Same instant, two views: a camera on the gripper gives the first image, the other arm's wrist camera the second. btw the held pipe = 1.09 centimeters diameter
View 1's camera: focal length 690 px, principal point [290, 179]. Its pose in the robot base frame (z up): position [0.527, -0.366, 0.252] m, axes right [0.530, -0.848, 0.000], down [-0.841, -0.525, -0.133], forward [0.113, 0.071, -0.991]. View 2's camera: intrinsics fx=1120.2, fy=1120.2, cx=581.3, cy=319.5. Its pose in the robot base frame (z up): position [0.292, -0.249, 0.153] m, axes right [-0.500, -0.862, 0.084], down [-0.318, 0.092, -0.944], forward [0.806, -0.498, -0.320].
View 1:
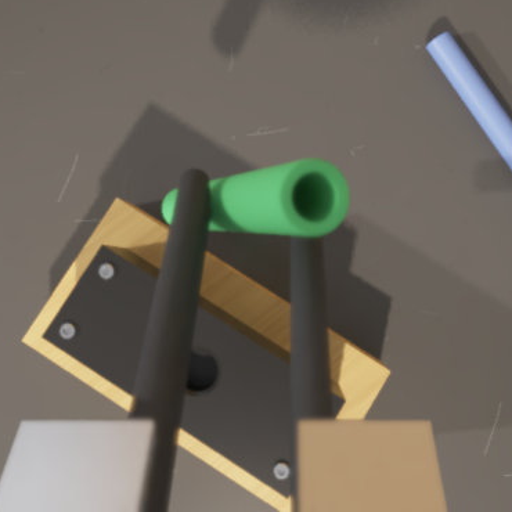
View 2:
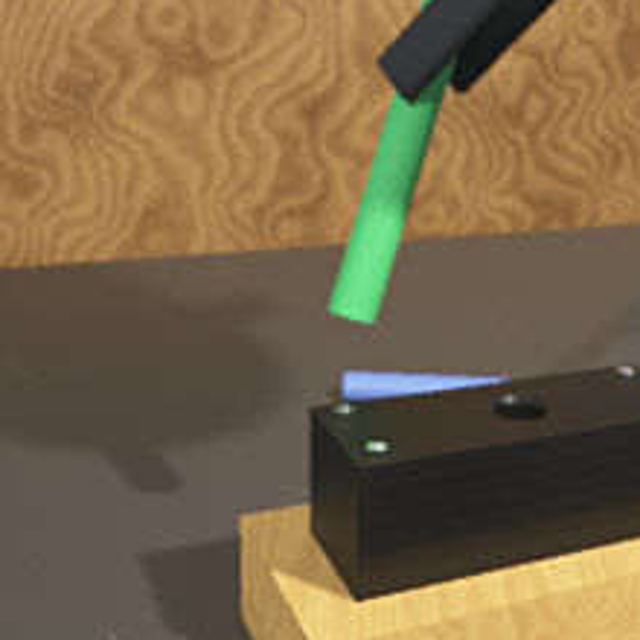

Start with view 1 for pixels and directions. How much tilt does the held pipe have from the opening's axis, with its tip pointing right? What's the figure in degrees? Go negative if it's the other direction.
-20
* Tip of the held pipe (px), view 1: [182, 208]
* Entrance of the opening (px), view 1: [197, 371]
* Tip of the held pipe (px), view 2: [351, 315]
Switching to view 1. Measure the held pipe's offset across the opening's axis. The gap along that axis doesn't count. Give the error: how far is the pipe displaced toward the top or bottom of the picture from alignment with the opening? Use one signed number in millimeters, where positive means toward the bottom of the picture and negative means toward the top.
-44.2 mm
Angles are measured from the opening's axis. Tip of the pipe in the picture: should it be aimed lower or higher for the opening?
lower
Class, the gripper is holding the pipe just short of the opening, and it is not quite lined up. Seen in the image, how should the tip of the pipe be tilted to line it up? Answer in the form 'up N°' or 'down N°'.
down 4°
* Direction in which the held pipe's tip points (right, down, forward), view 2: [-0.30, 0.95, 0.04]
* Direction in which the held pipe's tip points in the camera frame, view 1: [-0.34, 0.05, 0.94]
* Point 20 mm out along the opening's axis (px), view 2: [525, 321]
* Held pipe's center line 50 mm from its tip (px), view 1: [231, 204]
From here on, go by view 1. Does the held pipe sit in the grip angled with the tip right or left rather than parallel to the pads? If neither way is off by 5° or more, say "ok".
Left
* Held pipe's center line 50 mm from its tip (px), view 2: [415, 107]
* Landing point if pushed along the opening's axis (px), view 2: [350, 364]
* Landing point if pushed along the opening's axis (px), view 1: [189, 211]
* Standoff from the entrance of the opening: 11.9 mm
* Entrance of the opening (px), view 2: [519, 408]
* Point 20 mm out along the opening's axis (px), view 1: [186, 382]
